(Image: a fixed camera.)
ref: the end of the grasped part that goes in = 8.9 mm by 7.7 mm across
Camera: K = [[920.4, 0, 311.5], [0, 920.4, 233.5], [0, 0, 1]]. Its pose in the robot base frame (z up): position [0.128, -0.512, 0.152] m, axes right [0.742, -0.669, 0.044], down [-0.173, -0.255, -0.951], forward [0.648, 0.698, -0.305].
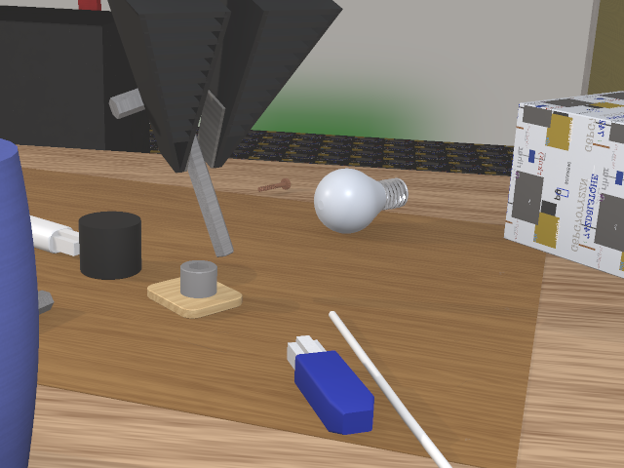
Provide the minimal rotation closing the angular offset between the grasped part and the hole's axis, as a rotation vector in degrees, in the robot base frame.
[12, 13, 0]
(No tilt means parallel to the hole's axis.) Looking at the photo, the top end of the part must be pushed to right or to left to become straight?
right
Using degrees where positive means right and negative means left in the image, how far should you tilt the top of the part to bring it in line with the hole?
18.2°
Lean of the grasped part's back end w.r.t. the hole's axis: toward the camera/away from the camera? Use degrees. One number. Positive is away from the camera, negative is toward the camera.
+2.0
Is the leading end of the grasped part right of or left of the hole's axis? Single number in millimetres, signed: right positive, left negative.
+11.4
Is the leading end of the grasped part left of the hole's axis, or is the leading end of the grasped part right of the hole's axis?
right
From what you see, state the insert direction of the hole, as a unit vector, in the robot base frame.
[0.00, 0.00, -1.00]
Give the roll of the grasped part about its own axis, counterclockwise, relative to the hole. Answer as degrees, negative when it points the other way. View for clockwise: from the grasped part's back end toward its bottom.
-7.6
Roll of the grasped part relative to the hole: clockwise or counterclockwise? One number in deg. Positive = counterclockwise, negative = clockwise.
-7.6
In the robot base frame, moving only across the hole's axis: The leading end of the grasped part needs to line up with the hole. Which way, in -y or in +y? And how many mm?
+y, 1.2 mm
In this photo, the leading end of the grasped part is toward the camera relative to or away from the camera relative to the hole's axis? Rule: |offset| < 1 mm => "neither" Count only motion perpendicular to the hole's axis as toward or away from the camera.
away
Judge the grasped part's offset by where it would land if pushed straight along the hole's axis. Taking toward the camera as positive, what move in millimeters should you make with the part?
6.9 mm
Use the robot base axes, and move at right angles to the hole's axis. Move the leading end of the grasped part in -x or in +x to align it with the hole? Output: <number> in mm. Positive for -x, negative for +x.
+13.2
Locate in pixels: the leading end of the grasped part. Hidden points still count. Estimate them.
(225, 253)
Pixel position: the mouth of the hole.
(198, 266)
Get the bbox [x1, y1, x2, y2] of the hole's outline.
[188, 262, 208, 269]
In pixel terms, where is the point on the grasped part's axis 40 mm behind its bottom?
(197, 167)
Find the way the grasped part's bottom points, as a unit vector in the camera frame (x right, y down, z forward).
[0.27, 0.92, 0.29]
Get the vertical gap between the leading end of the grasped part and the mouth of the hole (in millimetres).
3.3 mm
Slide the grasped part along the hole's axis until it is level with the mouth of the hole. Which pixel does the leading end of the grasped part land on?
(225, 260)
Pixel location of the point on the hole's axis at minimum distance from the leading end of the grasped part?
(198, 258)
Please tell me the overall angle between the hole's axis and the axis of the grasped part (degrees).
18.3°
